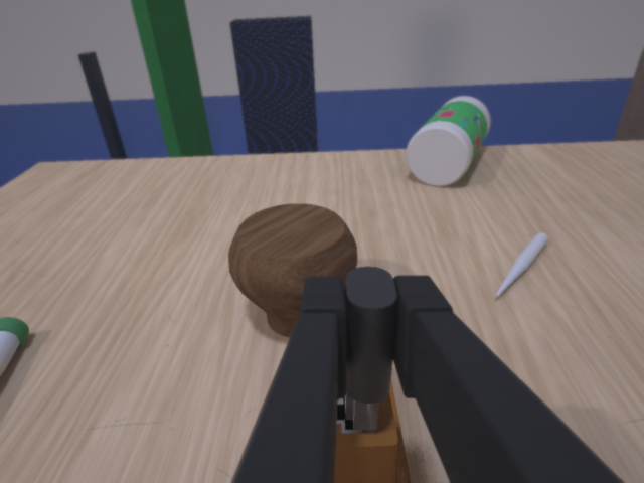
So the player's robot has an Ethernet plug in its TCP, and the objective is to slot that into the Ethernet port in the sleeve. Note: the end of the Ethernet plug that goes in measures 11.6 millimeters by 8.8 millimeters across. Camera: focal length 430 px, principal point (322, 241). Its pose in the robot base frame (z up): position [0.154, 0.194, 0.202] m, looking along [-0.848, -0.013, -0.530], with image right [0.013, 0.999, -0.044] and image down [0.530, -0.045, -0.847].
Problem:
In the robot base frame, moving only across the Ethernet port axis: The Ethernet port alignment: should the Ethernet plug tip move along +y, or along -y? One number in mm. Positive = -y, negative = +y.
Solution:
2
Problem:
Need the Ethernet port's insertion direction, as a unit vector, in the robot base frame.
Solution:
[0.00, 0.00, -1.00]
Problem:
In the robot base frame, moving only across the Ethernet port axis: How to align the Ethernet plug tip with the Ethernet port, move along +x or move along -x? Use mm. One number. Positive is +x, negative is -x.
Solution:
-3
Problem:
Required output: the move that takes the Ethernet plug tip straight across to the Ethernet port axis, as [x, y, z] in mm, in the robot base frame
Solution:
[-2.5, -2.2, 0.0]
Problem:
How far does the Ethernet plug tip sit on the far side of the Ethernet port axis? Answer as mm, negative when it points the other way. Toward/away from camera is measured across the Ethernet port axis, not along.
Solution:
-2
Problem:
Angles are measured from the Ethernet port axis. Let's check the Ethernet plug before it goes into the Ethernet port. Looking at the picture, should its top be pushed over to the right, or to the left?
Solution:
Left
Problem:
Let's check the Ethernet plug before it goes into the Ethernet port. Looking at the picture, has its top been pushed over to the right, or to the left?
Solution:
Right
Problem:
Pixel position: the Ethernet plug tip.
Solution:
(363, 412)
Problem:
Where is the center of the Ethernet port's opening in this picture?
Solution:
(355, 411)
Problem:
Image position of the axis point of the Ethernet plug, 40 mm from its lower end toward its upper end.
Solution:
(369, 307)
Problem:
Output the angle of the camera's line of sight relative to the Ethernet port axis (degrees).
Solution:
36°
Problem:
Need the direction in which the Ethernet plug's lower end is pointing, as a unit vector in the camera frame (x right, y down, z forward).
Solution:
[0.02, 0.85, 0.52]
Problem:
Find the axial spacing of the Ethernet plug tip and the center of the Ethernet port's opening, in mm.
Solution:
3 mm
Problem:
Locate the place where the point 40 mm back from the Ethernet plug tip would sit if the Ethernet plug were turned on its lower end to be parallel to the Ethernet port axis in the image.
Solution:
(365, 308)
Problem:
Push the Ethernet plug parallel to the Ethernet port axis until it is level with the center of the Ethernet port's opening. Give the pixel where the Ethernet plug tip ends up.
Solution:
(363, 418)
